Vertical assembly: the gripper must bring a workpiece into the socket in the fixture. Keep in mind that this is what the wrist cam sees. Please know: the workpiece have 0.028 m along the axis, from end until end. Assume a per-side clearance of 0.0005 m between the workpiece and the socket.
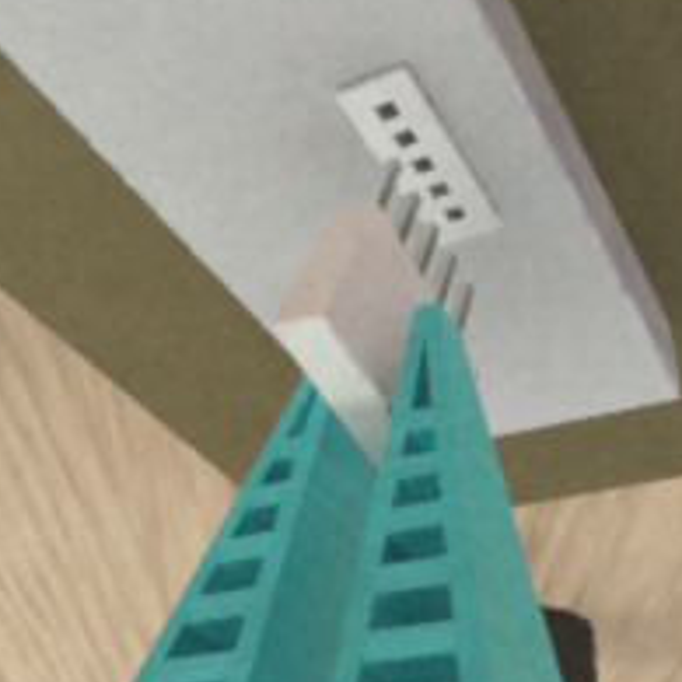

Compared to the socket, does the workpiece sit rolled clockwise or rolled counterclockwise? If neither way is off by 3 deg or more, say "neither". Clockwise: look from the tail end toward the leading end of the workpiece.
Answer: neither

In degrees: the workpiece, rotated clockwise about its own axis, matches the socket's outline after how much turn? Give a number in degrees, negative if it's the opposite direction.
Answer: +1

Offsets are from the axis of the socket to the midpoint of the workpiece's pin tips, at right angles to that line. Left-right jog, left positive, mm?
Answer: 1.9 mm

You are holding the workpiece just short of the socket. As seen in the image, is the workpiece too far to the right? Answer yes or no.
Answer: Yes

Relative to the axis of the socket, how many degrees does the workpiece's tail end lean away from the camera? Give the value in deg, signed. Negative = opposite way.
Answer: -4

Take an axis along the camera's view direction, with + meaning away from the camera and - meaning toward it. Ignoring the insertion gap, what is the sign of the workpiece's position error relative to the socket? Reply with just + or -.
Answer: -

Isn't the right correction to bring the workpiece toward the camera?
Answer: No

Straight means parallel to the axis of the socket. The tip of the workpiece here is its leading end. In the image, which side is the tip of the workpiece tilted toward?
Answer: Right

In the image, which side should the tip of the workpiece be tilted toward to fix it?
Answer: Left

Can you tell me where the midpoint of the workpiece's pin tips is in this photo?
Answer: [432, 227]

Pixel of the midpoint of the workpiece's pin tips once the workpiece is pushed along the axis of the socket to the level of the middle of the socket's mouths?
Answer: [437, 161]
